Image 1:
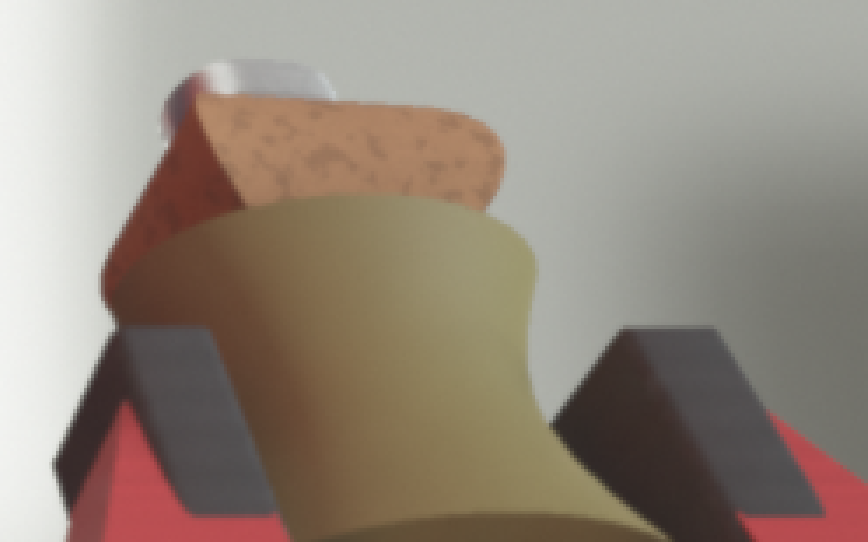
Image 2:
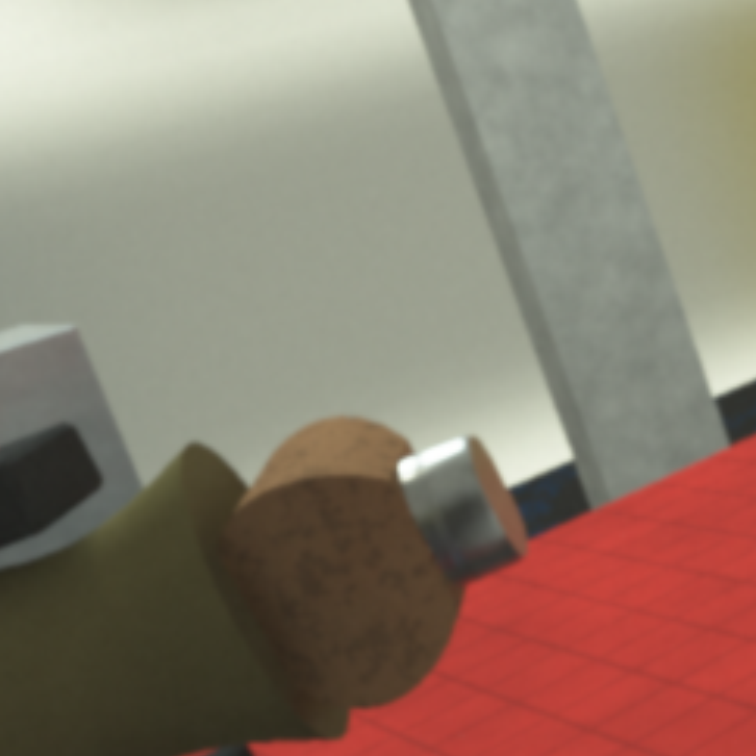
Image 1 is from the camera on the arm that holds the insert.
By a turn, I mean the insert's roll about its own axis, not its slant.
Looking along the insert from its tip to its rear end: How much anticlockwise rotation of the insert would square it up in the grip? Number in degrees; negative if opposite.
-5
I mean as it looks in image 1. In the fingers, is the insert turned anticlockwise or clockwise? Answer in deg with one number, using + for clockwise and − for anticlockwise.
5
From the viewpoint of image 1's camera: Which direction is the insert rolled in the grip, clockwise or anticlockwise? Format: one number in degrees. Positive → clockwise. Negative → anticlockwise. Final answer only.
5
